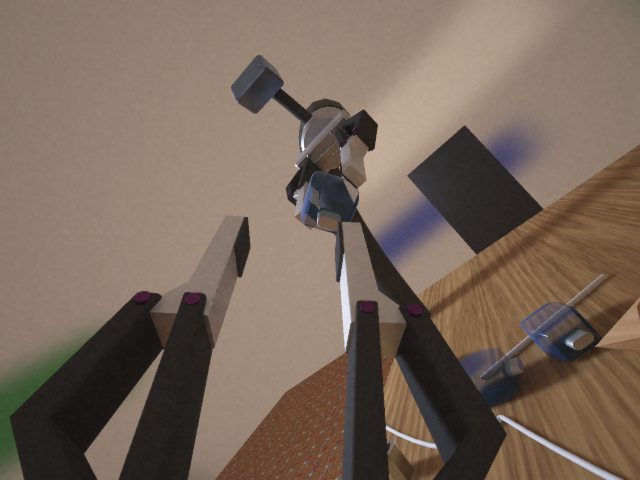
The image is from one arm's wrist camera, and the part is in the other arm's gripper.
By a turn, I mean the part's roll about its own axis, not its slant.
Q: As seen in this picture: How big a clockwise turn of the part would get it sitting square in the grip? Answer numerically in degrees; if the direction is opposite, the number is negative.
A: 26.5

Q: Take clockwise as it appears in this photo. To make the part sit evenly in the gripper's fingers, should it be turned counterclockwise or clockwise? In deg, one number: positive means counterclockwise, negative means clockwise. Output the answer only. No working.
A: -26.5
